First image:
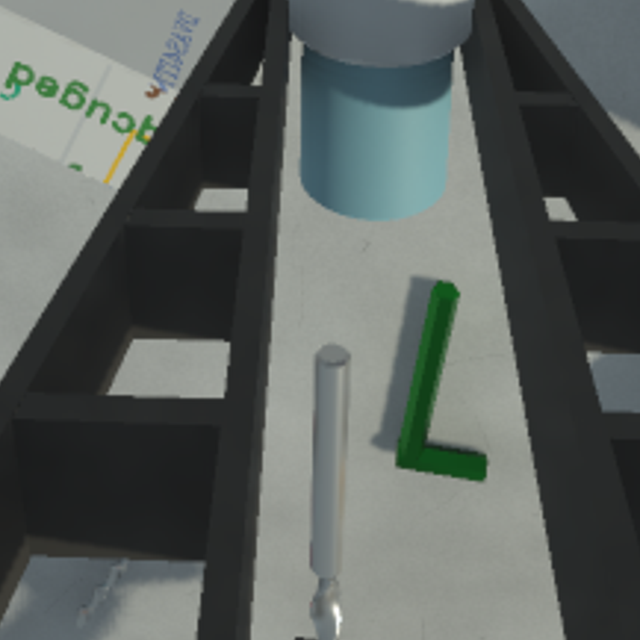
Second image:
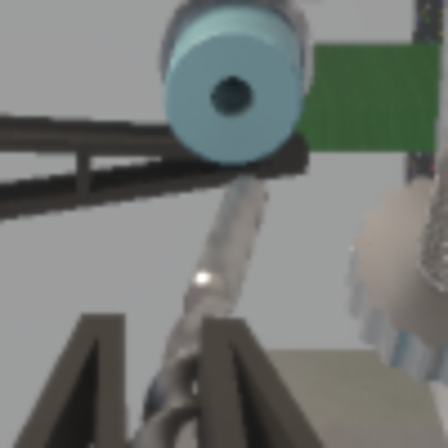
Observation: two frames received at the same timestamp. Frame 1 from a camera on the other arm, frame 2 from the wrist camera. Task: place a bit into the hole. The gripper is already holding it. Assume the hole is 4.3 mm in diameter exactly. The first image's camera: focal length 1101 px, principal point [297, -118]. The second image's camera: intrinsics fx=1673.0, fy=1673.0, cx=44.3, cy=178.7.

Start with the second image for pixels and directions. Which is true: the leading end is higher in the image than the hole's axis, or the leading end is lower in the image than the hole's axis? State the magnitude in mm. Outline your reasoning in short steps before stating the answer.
Leading end at [247, 195], hole at [232, 97]
Gap along the axis ≈ 22.6 mm
Pushed straight in, it lands at [250, 131]
Its miss has a component of 33.2 px toward the bottom of the picture
Scale that way ≈ 9.54 px/mm
Offset = 33.2 / 9.54 = 3.5 mm
Answer: lower, 3.5 mm

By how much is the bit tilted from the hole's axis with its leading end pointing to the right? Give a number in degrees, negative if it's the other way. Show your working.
Leading end at [247, 195]
50 mm back along its center line: [167, 425]
If it were straight, that would be at [234, 431]
The difference has a component of 67.3 px to the left
At about 16.48 px/mm, that's 67.3 / 16.48 = 4.1 mm
Its back end leans asin(4.1 / 50) = 5° that way, so its leading end points to the right
Answer: 5
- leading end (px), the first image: [332, 352]
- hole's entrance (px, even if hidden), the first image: [372, 179]
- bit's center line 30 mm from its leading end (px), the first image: [326, 587]
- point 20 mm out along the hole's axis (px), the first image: [366, 348]
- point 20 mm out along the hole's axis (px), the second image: [227, 149]
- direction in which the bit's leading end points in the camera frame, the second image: [0.21, -0.27, 0.94]
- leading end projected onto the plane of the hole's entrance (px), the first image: [337, 166]

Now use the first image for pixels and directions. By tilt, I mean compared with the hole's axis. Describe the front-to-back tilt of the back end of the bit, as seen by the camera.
Leaning toward the camera
